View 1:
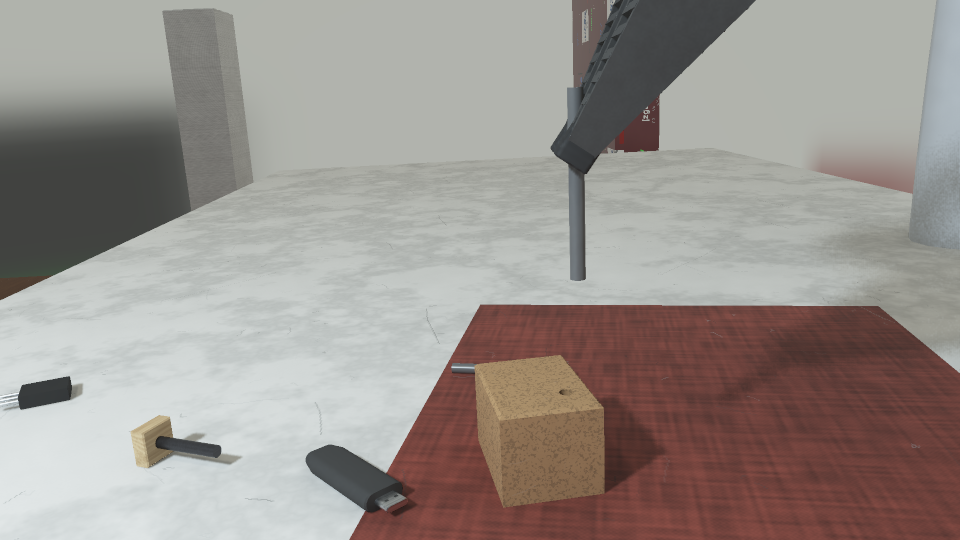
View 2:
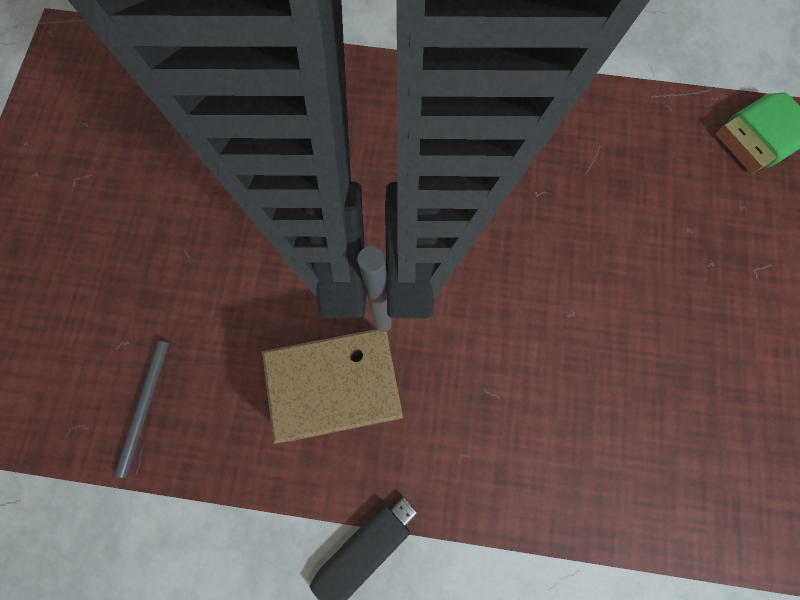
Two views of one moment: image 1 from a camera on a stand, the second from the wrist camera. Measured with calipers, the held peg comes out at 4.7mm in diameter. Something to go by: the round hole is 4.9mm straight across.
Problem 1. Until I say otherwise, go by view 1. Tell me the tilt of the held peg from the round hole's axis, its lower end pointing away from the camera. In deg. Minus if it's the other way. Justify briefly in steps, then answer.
If it were straight, the held peg would be seen about 75° from end-on
It's seen about 75° from end-on
Its top leans 75 - 75 = 0°
=> 0

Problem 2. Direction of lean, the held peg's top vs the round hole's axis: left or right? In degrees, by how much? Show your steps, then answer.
Lower end at (578, 278)
50 mm back along its center line: (575, 107)
If it were straight, that would be at (575, 107)
The difference has a component of 0.1 px right
At about 3.58 px/mm, that's 0.1 / 3.58 = 0.0 mm
Its top leans asin(0.0 / 50) = 0° that way
=> 0 deg

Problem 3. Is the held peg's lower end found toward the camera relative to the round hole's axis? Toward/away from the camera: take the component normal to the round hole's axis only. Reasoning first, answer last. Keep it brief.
Lower end at (578, 278), round hole at (566, 392)
Gap along the axis ≈ 41.5 mm
Pushed straight in, it lands at (579, 406)
Its miss has a component of 14.6 px toward the camera
Scale that way ≈ 1.31 px/mm
Offset = 14.6 / 1.31 = 11.1 mm
=> Yes

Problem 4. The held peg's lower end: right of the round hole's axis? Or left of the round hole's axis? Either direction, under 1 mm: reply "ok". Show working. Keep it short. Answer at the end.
Lower end at (578, 278), round hole at (566, 392)
Gap along the axis ≈ 41.5 mm
Pushed straight in, it lands at (579, 406)
Its miss has a component of 13.2 px right
Scale that way ≈ 3.15 px/mm
Offset = 13.2 / 3.15 = 4.2 mm
=> Right
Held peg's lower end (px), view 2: (383, 324)
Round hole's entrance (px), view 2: (356, 355)
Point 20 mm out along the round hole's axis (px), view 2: (350, 346)
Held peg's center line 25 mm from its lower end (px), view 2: (379, 302)
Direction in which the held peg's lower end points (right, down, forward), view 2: [0.01, 0.25, 0.97]
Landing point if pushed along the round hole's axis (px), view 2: (387, 347)
